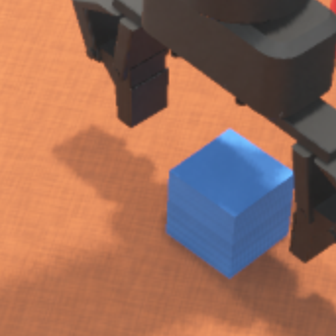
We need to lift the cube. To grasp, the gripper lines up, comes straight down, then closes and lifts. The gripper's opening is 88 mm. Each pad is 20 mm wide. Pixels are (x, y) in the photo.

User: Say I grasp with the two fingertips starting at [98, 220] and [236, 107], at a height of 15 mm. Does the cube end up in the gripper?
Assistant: No
